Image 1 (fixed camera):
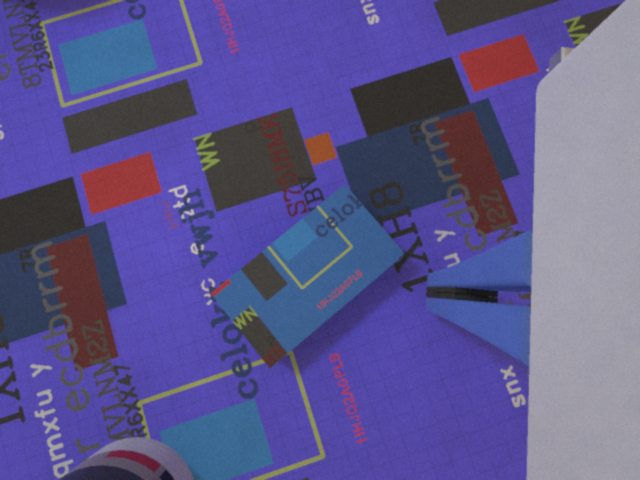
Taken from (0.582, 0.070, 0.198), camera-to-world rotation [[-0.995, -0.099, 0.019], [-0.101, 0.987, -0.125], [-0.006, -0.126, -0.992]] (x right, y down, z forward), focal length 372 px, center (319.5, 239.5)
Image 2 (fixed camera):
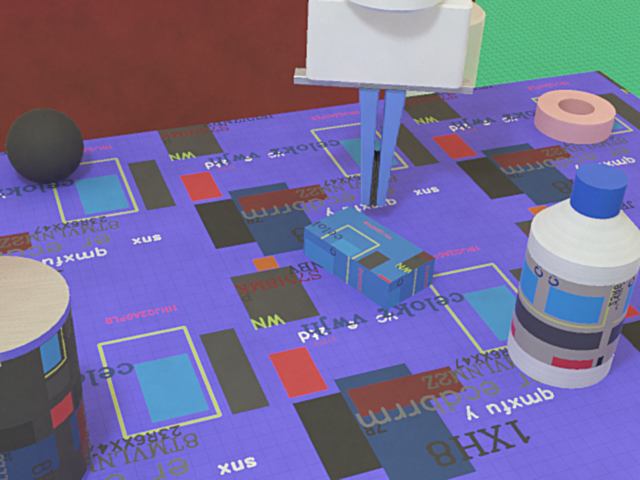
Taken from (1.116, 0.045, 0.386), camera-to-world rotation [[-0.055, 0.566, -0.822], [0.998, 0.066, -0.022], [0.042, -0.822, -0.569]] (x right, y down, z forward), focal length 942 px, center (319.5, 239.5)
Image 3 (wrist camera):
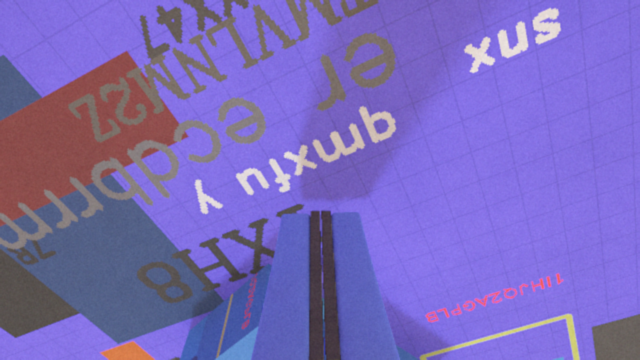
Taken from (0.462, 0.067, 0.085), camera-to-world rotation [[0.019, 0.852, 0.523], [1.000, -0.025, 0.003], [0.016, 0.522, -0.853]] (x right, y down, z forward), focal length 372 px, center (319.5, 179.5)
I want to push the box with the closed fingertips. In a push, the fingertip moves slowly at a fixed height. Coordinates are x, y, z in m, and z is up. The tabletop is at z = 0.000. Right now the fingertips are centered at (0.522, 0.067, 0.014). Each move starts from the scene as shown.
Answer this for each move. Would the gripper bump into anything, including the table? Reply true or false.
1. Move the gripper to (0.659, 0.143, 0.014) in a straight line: true
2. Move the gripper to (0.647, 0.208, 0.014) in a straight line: true
